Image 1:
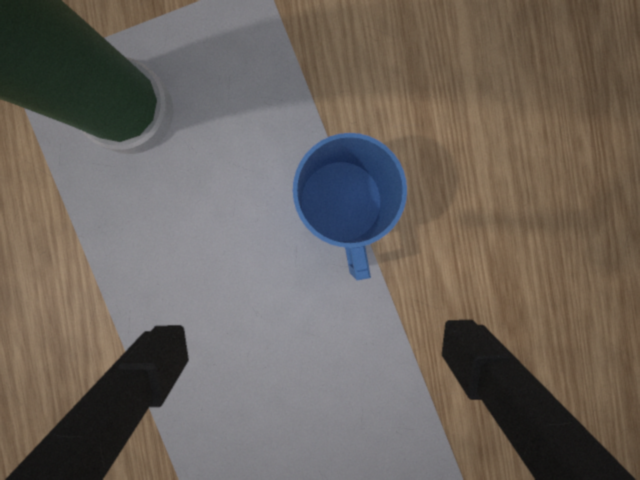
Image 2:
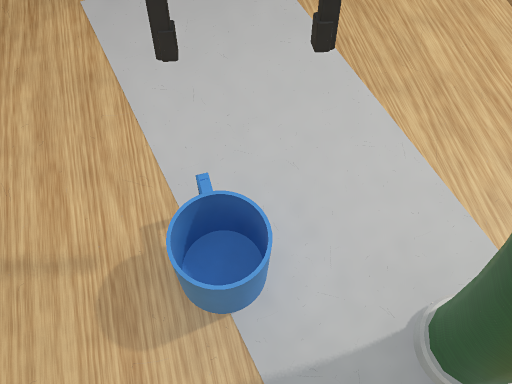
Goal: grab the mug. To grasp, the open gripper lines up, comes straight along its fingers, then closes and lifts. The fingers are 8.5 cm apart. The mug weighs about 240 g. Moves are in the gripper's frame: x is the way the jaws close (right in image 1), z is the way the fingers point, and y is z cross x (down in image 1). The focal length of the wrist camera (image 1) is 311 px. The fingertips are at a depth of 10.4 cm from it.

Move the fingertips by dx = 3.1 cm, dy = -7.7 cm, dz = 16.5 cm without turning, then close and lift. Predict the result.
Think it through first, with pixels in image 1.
Open fingertips: [297, 129] and [406, 128]
Their height above the table: 8.2 cm
Way in: clear.
The fingers overlap it by 0.5 cm from their tips.
They only catch its edge, so the first finger pushes it aside.
Answer: A finger catches its edge, and pushes it aside.

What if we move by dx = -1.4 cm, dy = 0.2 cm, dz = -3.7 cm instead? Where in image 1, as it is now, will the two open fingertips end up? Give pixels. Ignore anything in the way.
[58, 453] and [446, 442]

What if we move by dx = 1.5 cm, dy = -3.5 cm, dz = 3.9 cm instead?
[247, 215] and [447, 212]

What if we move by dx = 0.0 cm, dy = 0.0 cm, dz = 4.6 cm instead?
[225, 285] and [403, 282]
